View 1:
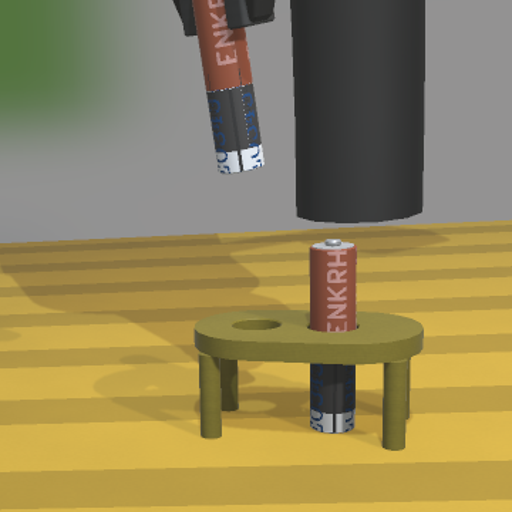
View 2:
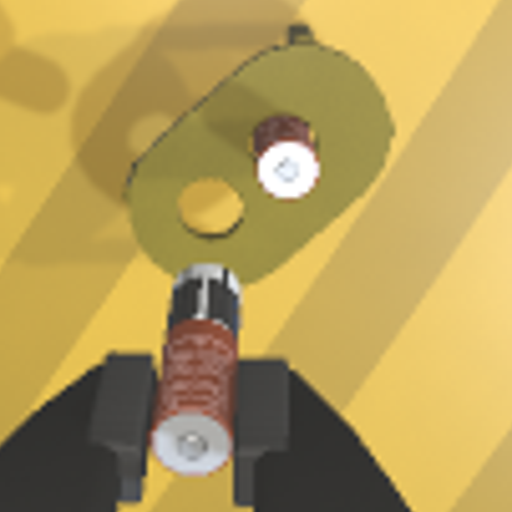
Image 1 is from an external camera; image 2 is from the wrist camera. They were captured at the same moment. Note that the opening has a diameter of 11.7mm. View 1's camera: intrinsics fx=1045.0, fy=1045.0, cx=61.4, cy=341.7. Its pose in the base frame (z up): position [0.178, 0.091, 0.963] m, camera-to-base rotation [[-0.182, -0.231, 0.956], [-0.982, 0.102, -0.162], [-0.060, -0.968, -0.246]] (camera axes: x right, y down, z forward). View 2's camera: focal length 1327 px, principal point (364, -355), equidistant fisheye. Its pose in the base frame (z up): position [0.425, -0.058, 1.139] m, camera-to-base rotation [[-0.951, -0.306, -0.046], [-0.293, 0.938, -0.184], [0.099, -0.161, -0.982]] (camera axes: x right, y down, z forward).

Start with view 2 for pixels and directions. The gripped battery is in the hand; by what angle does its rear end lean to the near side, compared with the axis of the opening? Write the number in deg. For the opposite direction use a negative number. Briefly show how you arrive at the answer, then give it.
Tip at (206, 292)
30 mm back along its center line: (197, 389)
If it were straight, that would be at (203, 362)
The difference has a component of 28.0 px to the far side
At about 6.73 px/mm, that's 28.0 / 6.73 = 4.2 mm
Its rear end leans asin(4.2 / 30) = 8° that way, so its tip points to the near side
Answer: -8
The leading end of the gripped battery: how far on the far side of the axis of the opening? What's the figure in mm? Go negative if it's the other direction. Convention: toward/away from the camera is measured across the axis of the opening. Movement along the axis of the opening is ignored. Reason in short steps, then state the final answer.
View 2: tip at (206, 292), opening at (210, 209)
View 1: tip at (241, 169), opening at (256, 324)
Let g be the gap along the axis, d the offset away from view 2's camera, and s the offset to the right in view 2
s ≈ 0.1 mm
In view 2 it looks 13.0 mm out along the axis: 0.26 g + 0.97 d = 13.0
In view 1 it looks 35.6 mm out along the axis: 0.97 g - 0.13 d - 0.2 s = 35.6
Solving: g = 37.2 mm, d = 3.4 mm
Answer: +3.4
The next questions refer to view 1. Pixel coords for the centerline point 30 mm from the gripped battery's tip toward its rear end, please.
(221, 35)
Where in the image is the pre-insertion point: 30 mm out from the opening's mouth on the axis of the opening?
(254, 198)
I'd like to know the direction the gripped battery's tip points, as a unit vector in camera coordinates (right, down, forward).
[0.19, 0.94, 0.28]
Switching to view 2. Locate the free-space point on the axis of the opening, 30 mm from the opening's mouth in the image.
(207, 258)
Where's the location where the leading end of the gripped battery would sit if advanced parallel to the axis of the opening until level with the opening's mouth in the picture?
(209, 228)
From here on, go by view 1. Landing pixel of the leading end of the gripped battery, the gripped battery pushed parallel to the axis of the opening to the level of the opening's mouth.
(244, 326)
